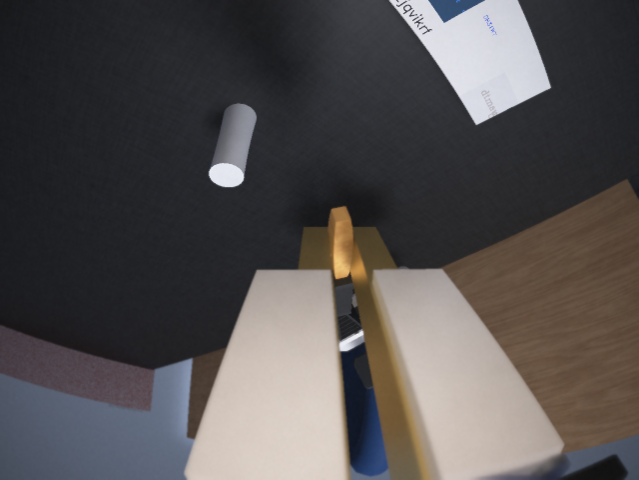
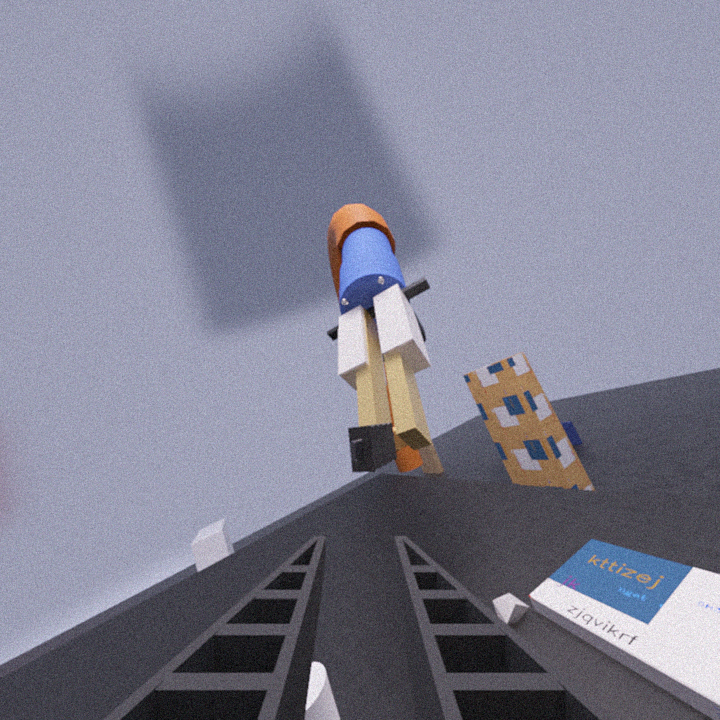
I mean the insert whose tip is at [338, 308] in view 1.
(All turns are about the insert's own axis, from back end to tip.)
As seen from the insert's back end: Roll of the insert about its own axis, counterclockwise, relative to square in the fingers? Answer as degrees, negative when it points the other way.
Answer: 13
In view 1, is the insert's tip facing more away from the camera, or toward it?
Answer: away
